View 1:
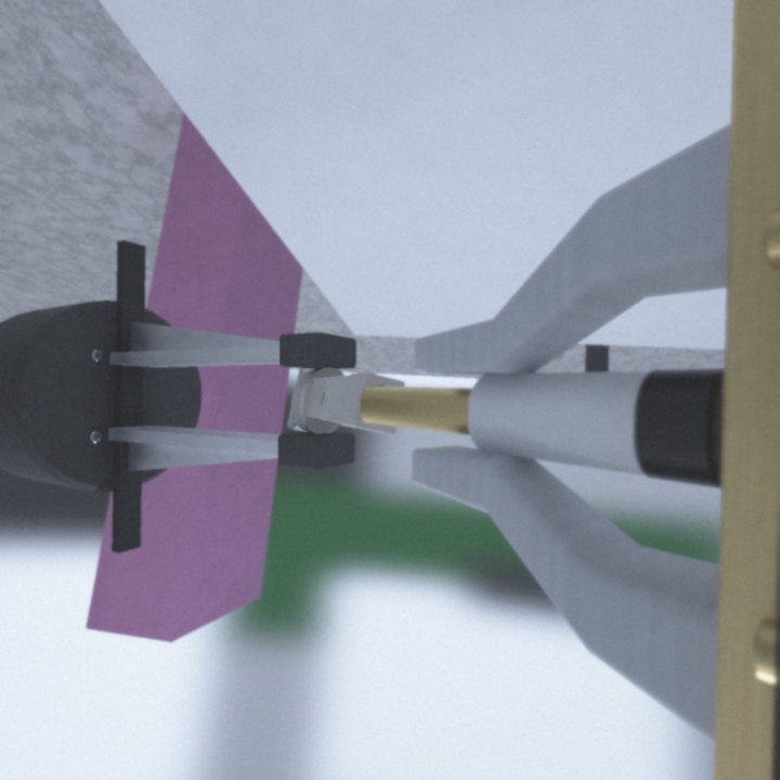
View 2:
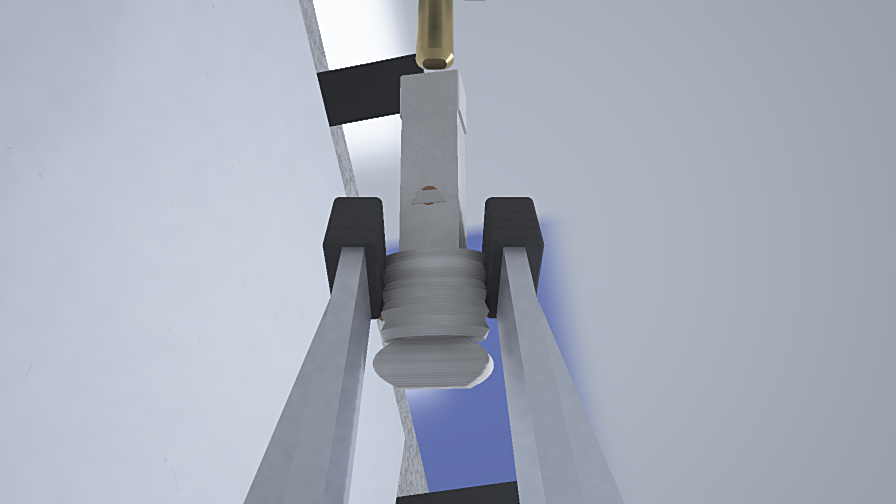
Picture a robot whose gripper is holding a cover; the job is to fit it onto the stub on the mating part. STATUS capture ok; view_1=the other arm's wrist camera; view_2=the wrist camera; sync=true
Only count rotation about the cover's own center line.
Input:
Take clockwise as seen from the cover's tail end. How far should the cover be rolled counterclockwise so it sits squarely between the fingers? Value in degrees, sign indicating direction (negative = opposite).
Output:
-11
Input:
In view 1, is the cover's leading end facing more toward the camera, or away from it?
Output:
Toward
